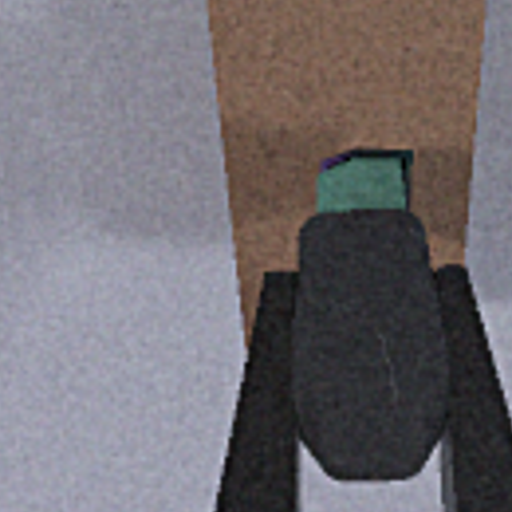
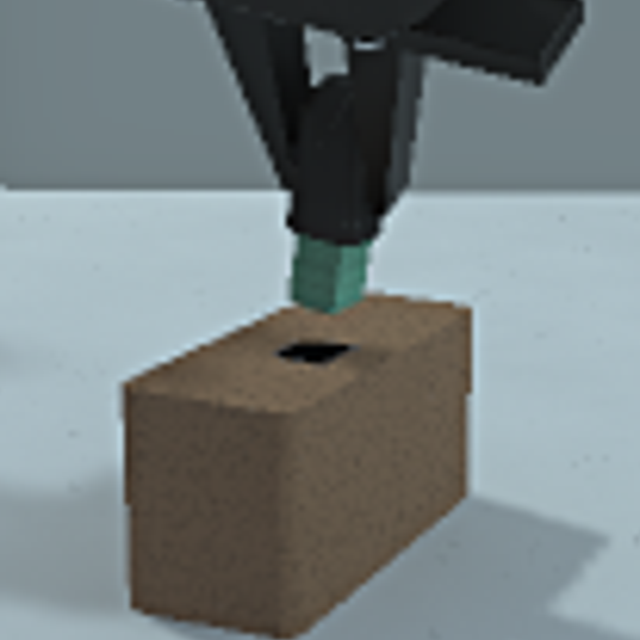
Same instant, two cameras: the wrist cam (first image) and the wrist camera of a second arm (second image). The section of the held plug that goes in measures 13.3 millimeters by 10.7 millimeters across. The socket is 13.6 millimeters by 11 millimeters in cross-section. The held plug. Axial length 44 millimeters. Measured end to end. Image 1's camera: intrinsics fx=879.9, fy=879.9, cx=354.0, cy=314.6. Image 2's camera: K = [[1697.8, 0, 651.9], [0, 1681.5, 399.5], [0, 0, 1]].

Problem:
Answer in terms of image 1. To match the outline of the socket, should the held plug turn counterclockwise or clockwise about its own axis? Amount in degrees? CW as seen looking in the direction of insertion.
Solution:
Clockwise, 0.6°

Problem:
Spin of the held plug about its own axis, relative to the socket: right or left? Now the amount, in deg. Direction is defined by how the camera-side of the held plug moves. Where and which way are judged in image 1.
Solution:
Left, 0.6°

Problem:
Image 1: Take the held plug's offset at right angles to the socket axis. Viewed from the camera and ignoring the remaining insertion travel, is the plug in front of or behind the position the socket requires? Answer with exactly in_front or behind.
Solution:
in_front

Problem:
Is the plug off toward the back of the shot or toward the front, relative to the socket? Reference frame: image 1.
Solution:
Toward the front

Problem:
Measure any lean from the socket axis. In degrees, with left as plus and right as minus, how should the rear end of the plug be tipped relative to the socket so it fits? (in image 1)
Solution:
+8.3°

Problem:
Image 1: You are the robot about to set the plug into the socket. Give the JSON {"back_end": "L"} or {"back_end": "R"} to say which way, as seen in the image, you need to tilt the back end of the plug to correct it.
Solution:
{"back_end": "L"}
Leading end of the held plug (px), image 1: [358, 203]
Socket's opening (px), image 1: [366, 196]
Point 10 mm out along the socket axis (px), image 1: [358, 233]
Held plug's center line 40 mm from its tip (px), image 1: [371, 412]
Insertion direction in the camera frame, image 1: [0.12, -0.62, 0.78]
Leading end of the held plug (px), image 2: [323, 301]
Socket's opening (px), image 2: [312, 351]
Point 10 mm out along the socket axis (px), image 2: [312, 302]
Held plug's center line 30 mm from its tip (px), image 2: [344, 154]
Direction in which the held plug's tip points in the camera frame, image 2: [-0.20, 0.92, 0.33]
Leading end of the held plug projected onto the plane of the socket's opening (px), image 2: [323, 346]
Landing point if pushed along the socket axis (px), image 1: [366, 169]

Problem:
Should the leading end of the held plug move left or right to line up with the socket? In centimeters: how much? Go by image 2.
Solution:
Left, 0.21 cm
